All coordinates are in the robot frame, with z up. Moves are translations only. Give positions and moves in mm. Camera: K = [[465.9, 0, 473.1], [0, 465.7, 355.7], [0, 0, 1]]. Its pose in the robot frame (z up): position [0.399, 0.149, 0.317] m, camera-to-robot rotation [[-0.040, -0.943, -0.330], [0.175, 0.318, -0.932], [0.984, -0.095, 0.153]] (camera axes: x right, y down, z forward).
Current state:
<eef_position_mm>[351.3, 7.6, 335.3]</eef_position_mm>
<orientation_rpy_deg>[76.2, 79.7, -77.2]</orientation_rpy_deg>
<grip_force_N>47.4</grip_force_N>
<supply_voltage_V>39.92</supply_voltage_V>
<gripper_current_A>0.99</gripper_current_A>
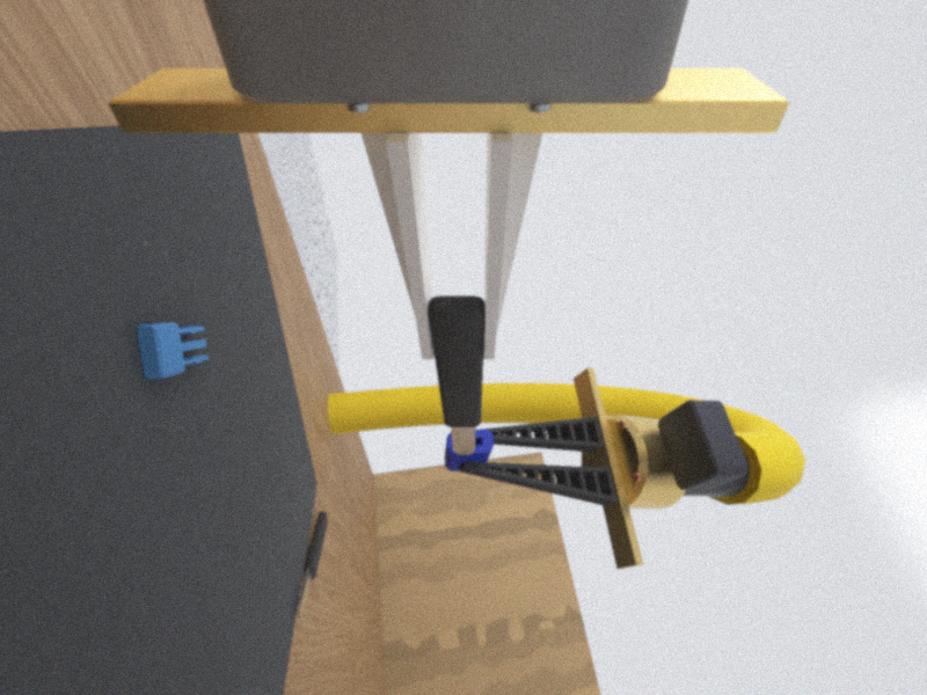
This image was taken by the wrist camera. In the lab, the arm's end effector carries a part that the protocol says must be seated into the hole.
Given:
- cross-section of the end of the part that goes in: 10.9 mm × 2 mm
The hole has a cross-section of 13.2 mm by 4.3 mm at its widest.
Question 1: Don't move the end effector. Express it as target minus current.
[0.0, 0.0, 0.0]
